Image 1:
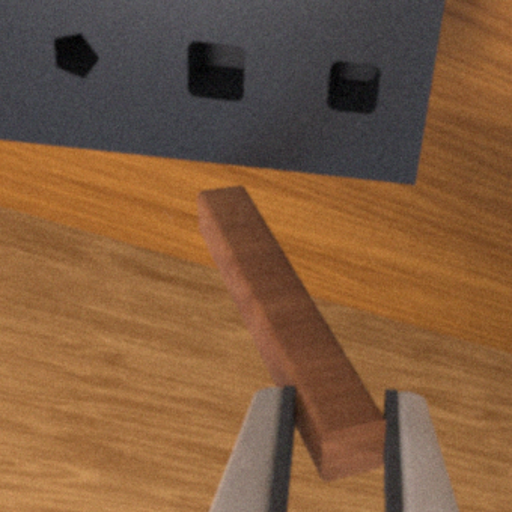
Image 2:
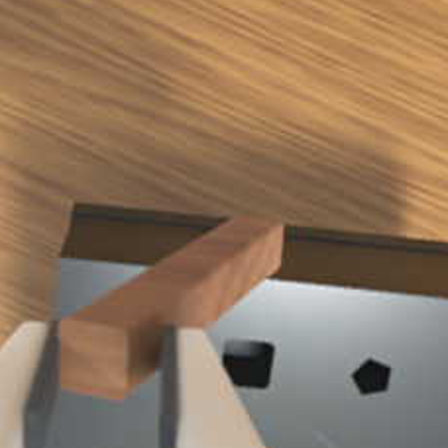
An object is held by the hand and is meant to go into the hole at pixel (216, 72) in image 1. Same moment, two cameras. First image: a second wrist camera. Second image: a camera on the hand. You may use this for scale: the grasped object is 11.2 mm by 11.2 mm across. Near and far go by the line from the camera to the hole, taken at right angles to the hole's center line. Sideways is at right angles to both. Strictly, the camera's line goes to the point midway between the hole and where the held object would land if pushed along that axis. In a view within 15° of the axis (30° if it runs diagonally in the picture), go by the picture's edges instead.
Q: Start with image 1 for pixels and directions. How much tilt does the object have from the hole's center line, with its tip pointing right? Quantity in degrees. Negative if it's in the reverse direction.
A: -21.1
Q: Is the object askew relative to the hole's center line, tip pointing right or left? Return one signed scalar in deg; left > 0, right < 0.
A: +21.1
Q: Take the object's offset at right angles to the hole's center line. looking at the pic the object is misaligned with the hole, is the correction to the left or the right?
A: to the left
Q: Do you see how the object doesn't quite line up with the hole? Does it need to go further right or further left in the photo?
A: It needs to go further left.
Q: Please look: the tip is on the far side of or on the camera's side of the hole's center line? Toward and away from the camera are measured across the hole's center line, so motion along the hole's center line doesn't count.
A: Far side
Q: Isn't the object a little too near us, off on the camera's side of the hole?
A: No
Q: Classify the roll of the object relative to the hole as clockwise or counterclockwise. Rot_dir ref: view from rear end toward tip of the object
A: Counterclockwise
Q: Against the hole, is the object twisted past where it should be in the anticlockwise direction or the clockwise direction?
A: anticlockwise
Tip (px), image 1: [222, 210]
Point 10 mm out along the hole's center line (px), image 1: [209, 89]
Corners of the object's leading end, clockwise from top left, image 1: [196, 191], [245, 184], [247, 227], [199, 235]
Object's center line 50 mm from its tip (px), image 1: [291, 336]
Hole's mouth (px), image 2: [246, 364]
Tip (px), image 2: [257, 242]
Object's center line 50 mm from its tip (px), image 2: [173, 301]
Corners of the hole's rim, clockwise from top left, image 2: [224, 337], [276, 343], [268, 390], [218, 384]
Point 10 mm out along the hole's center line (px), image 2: [250, 381]
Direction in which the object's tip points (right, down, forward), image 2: [0.41, -0.26, 0.88]
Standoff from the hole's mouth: 4 mm
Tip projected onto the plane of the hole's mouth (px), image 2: [255, 237]
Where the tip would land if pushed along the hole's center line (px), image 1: [224, 202]
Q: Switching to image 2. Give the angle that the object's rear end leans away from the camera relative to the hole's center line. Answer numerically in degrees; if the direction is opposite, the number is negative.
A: -8.4
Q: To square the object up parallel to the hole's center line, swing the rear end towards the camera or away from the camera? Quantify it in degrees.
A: Away, 8.4°
